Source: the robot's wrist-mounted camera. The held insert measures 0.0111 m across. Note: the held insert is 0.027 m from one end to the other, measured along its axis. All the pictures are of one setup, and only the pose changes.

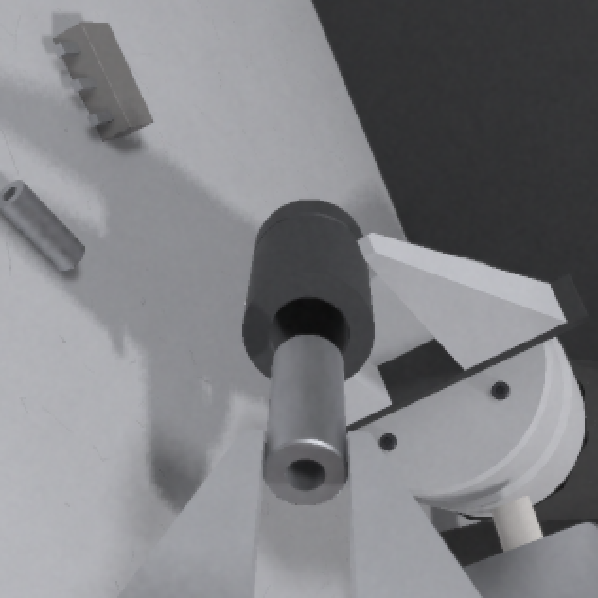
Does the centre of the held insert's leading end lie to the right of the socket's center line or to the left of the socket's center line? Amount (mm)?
0 mm

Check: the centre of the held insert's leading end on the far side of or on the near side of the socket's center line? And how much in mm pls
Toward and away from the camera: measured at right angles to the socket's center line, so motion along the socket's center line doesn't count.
0 mm

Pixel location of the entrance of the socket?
[308, 334]

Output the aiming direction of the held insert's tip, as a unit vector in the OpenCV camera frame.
[0.00, -0.64, 0.77]

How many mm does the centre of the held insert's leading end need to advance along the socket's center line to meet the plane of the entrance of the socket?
10 mm

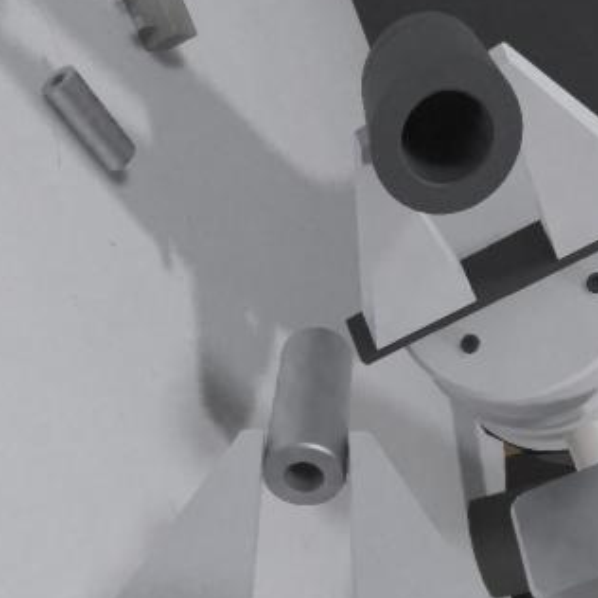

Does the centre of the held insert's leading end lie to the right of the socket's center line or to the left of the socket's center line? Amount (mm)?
23 mm left

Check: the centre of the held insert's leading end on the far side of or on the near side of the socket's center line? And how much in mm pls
25 mm to the far side

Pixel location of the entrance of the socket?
[445, 139]

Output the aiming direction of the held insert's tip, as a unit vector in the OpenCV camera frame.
[0.06, -0.69, 0.72]

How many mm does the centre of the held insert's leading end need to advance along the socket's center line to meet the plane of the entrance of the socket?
12 mm

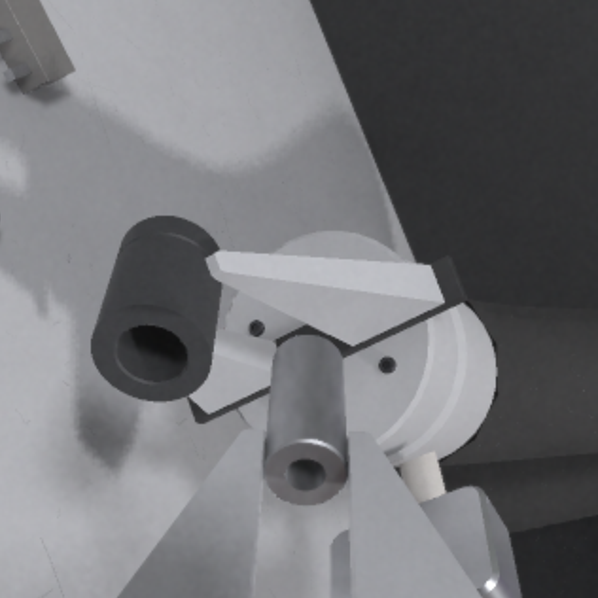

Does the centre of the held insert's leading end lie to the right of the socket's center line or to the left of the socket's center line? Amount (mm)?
26 mm right

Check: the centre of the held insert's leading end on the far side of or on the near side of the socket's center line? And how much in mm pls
17 mm to the near side

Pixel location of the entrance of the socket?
[151, 355]

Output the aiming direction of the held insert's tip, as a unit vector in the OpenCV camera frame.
[0.00, -0.64, 0.77]

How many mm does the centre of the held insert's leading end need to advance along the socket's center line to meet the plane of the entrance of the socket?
20 mm

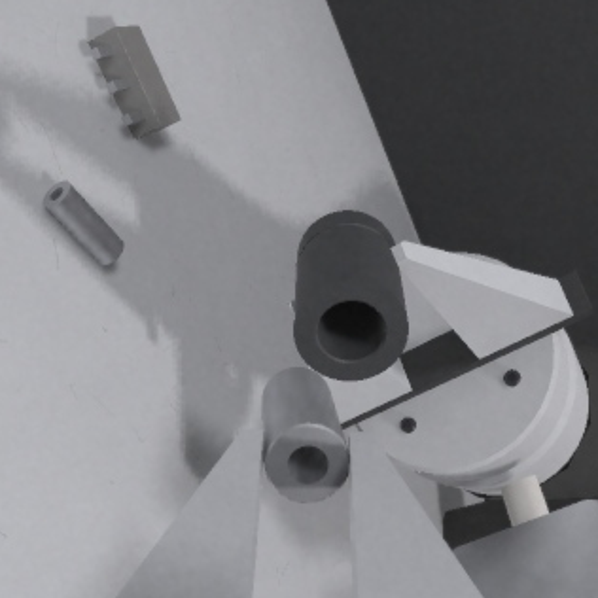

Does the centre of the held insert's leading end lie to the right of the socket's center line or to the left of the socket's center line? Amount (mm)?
9 mm left

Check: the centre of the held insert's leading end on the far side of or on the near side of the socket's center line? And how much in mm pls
5 mm to the near side

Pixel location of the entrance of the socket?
[350, 332]

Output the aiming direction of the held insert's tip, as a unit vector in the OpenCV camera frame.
[-0.08, -0.41, 0.91]

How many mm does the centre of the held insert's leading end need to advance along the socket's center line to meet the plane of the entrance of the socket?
29 mm

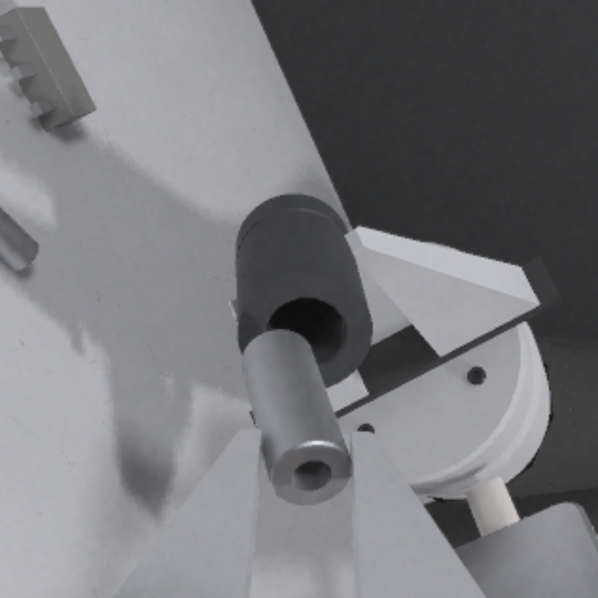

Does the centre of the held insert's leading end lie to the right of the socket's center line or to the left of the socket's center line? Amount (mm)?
5 mm left

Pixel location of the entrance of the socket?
[305, 335]

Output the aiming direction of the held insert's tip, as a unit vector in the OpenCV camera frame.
[-0.21, -0.67, 0.71]

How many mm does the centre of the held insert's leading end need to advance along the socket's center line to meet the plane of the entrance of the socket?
7 mm

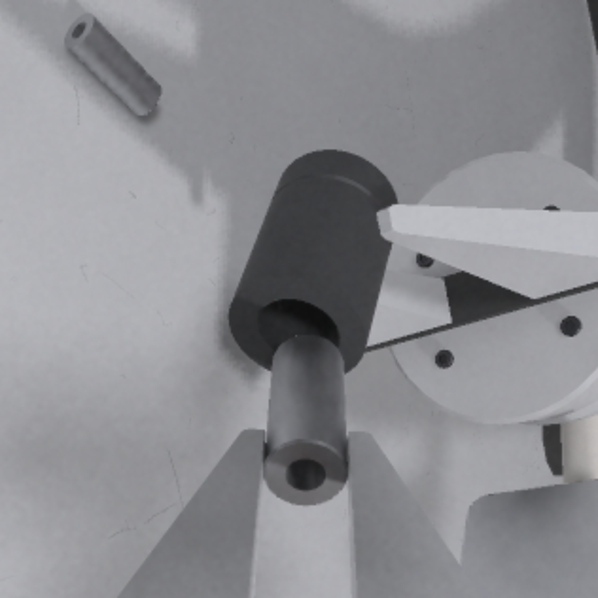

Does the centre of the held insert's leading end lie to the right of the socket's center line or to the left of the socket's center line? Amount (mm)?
3 mm right

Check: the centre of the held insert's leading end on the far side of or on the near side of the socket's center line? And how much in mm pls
3 mm to the far side

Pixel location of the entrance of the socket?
[296, 332]

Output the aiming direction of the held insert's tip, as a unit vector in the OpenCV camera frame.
[0.00, -0.64, 0.77]

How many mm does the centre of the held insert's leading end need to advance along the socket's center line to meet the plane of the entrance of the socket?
3 mm

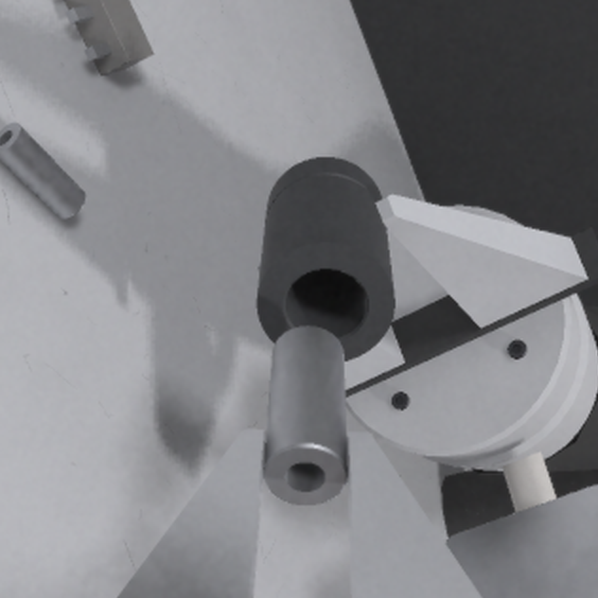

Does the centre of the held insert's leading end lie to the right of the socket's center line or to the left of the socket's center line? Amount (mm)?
3 mm left

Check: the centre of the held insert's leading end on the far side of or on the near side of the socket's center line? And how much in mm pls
4 mm to the far side

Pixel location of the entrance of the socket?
[325, 306]

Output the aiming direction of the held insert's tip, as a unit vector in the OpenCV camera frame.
[0.00, -0.70, 0.72]

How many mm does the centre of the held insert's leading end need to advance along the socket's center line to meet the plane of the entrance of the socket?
8 mm

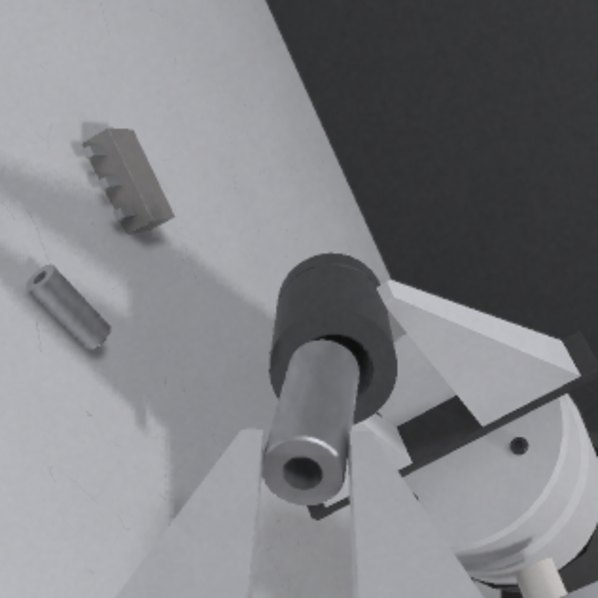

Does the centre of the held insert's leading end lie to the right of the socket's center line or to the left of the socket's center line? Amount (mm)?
2 mm left

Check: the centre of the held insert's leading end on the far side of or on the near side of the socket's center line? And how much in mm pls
5 mm to the near side

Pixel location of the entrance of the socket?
[333, 371]

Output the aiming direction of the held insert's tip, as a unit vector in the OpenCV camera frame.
[0.10, -0.60, 0.79]

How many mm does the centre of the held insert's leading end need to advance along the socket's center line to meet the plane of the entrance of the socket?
11 mm
